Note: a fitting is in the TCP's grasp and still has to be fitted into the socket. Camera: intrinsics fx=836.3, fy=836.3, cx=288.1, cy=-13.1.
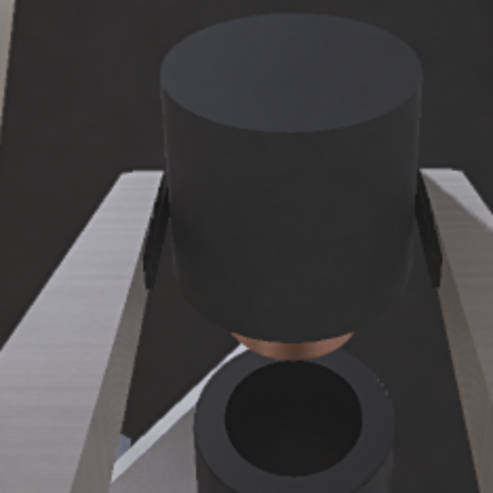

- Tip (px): (292, 308)
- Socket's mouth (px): (293, 414)
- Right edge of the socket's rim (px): (362, 413)
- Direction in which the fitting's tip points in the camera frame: [0.01, 0.93, 0.36]
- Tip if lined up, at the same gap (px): (292, 308)
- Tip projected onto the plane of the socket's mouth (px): (293, 414)

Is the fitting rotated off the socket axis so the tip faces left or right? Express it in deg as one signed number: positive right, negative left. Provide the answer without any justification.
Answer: 0
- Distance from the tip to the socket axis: 0 mm
